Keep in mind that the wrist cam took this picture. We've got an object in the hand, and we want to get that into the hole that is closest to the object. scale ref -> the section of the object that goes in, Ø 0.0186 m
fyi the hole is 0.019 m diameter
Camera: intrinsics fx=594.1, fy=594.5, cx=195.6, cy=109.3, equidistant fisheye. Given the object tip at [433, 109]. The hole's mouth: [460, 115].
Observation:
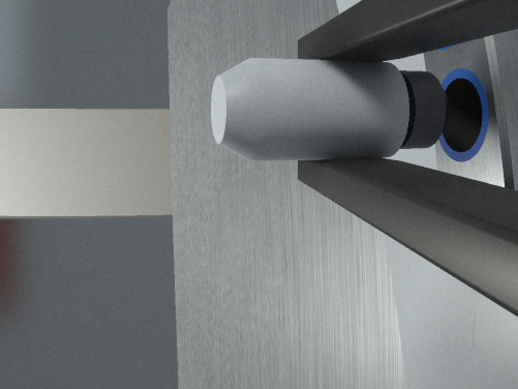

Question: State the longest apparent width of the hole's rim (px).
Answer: 74 px

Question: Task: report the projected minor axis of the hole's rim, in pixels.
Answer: 42 px

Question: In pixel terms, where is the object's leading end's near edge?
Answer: [448, 109]

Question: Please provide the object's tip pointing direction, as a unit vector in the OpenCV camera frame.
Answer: [0.98, 0.00, 0.19]

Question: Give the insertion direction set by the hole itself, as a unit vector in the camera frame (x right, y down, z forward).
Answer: [0.98, 0.00, 0.19]

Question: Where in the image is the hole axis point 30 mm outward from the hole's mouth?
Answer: [357, 115]

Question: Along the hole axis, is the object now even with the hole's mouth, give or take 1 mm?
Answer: No

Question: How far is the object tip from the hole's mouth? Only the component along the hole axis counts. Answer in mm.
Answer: 9.6 mm

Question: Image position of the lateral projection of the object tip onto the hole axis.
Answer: [429, 115]

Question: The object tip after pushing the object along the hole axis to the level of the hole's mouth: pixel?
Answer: [464, 109]

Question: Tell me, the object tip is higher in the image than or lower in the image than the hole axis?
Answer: Higher

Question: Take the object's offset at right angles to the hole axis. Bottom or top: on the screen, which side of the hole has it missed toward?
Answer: top

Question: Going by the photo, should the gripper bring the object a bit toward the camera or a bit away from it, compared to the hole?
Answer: A bit away from the camera, 1.8 mm.

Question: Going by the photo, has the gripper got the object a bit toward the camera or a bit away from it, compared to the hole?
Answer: A bit toward the camera, 1.8 mm.
